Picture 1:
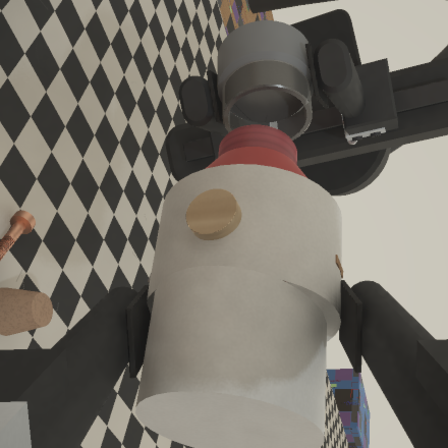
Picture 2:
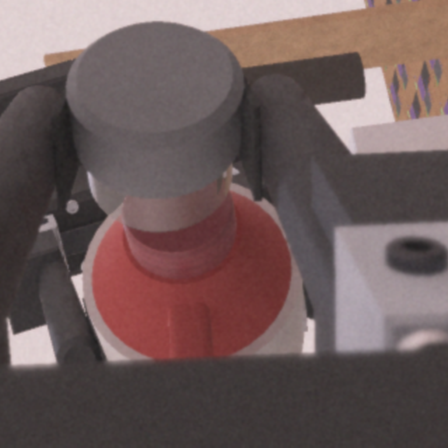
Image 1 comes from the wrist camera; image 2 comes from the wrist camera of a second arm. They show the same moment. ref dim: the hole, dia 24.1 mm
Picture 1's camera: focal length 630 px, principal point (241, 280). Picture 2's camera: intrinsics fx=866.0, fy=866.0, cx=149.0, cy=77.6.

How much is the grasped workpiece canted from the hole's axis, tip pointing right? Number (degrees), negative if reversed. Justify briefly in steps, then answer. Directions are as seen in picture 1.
Tip at (258, 150)
50 mm back along its center line: (244, 302)
If it were straight, that would be at (264, 302)
The difference has a component of 20.5 px left
At about 3.88 px/mm, that's 20.5 / 3.88 = 5.3 mm
Its tail end leans asin(5.3 / 50) = 6° that way, so its tip points right
=> 6
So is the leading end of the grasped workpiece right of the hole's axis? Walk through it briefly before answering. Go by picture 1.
Tip at (258, 150), hole at (267, 118)
Gap along the axis ≈ 12.8 mm
Pushed straight in, it lands at (256, 117)
Its miss has a component of 10.4 px left
Scale that way ≈ 3.28 px/mm
Offset = 10.4 / 3.28 = 3.2 mm
=> No
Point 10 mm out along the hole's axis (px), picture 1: (268, 144)
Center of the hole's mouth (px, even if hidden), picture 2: (160, 173)
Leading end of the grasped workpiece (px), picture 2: (176, 205)
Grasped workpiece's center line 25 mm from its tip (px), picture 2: (190, 268)
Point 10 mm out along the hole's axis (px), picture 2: (162, 204)
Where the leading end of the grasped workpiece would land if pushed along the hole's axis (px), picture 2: (174, 165)
